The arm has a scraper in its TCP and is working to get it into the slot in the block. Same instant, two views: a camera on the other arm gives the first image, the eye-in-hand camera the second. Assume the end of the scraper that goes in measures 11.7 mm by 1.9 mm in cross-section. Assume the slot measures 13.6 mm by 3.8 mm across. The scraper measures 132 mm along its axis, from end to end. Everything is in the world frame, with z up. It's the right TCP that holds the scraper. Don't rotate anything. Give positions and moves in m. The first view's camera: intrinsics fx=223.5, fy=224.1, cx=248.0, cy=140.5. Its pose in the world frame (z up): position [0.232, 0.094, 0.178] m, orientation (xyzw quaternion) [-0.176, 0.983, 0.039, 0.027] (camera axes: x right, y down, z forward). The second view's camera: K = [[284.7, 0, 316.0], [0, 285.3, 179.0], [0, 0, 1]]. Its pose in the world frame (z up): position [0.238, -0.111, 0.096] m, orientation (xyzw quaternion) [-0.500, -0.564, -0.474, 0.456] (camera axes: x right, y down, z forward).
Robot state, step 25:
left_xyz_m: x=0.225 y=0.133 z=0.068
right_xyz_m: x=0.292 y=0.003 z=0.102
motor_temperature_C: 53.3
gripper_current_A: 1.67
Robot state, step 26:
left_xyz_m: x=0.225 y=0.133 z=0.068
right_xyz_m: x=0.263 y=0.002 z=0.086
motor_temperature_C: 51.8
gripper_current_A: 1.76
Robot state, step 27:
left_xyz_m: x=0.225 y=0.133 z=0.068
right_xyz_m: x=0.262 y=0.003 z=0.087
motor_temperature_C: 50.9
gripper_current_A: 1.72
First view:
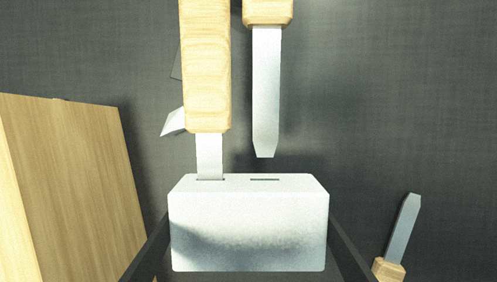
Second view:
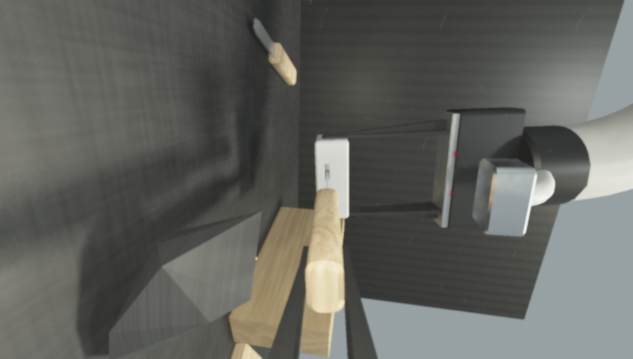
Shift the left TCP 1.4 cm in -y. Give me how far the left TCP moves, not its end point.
x=0.000 y=-0.014 z=0.000
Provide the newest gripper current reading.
1.72 A
